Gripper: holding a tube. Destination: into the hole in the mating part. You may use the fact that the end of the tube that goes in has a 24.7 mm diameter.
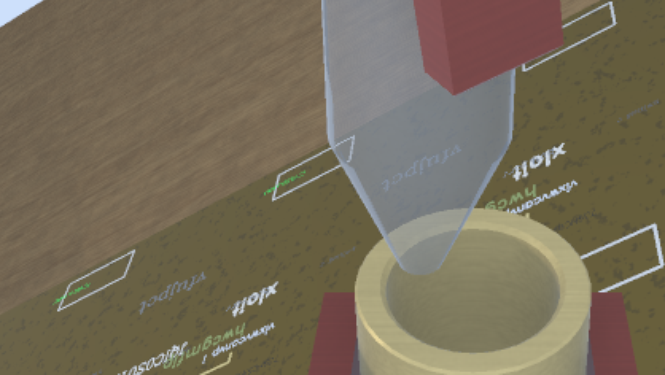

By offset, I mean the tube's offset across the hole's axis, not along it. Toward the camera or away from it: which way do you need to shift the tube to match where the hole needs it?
Away
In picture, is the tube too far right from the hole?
No
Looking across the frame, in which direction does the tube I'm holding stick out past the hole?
To the left.
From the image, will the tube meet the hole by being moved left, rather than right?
No
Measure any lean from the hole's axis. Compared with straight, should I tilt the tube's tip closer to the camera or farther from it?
Farther from the camera.
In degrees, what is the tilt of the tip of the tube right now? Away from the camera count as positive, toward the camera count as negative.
-2°
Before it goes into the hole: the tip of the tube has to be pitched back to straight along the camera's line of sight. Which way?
Away from the lens
